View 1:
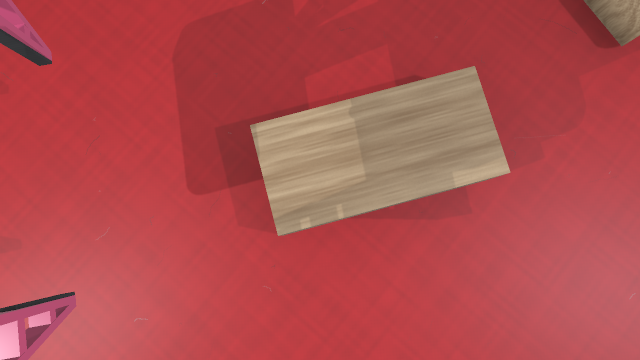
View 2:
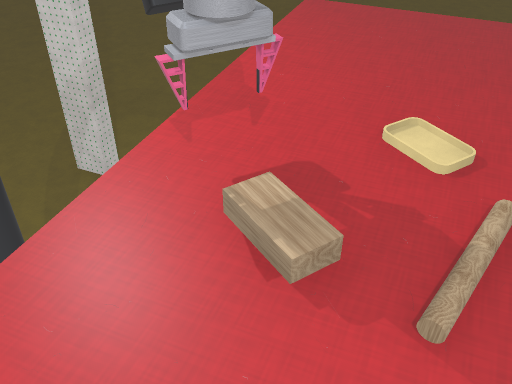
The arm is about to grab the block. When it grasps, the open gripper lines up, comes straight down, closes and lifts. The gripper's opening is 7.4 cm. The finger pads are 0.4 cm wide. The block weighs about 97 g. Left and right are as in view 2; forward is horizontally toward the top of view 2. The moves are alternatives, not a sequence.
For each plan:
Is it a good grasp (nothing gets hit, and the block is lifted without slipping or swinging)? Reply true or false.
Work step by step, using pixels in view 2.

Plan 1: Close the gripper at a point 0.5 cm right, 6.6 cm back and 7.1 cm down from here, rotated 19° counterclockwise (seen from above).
Open fingertips: (198, 218) and (254, 183)
Their height above the table: 1.4 cm
Way in: clear.
The fingers overlap it by 1.4 cm from their tips.
They only catch its edge, so the first finger pushes it aside.
Answer: false

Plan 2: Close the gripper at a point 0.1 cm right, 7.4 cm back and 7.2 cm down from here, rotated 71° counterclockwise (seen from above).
Open fingertips: (219, 183) and (227, 232)
Their height above the table: 1.2 cm
Way in: clear.
The fingers overlap it by 1.6 cm from their tips.
They meet a corner or a slope.
That's too steep for friction to hold.
Answer: false

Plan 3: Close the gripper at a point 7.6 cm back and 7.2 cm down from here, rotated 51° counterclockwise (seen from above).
Open fingertips: (210, 233) and (231, 184)
Their height above the table: 1.2 cm
Way in: clear.
The fingers overlap it by 1.6 cm from their tips.
They meet a corner or a slope.
That's too steep for friction to hold.
Answer: false

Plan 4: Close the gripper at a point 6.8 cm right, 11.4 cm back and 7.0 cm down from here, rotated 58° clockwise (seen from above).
Open fingertips: (260, 219) and (336, 248)
Their height above the table: 1.4 cm
Way in: a finger hits the block at (258, 208).
Answer: false

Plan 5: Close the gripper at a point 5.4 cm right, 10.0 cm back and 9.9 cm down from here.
Open fingertips: (244, 259) and (313, 234)
Their height above the table: -1.5 cm
Way in: a finger hits the table at (313, 222).
Answer: false
